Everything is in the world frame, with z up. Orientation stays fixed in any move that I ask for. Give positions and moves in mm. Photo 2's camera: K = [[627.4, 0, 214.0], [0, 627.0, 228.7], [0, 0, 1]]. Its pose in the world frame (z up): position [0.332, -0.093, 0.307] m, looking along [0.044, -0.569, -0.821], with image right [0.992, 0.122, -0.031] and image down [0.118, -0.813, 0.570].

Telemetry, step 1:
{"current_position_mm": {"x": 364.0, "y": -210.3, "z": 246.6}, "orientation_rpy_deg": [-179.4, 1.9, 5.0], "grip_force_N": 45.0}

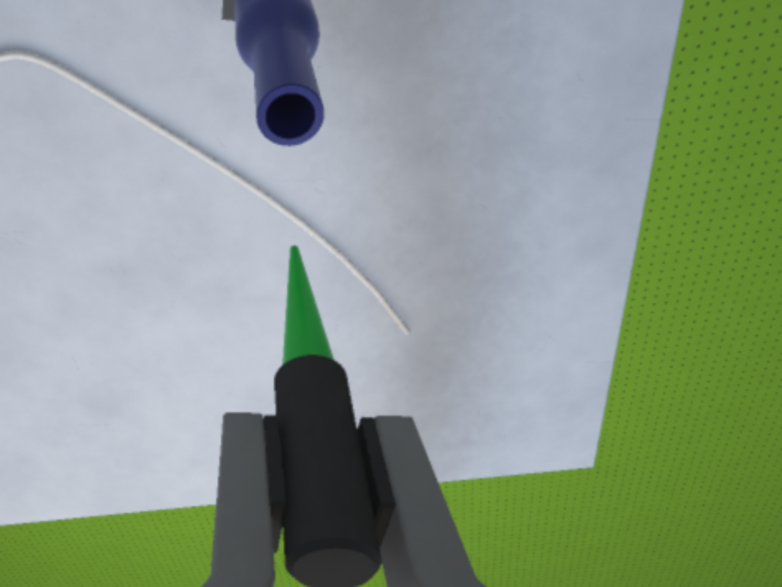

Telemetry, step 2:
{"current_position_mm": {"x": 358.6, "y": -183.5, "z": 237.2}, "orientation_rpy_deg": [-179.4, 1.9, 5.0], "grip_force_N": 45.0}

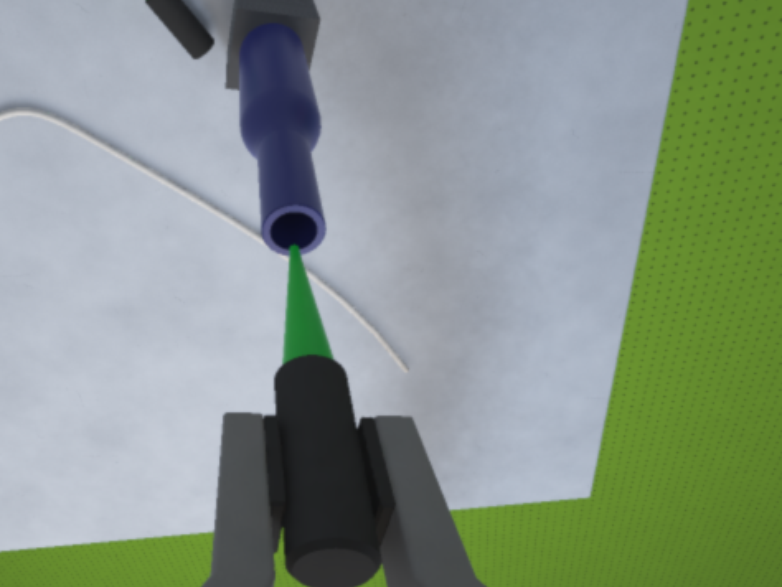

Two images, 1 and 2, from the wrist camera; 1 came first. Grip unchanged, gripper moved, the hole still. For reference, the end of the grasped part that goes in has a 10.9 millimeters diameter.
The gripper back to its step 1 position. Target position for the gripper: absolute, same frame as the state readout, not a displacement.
{"x": 364.0, "y": -210.3, "z": 246.6}
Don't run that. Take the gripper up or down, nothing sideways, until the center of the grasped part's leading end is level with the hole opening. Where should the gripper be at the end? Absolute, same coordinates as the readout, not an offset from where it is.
{"x": 358.6, "y": -183.5, "z": 229.8}
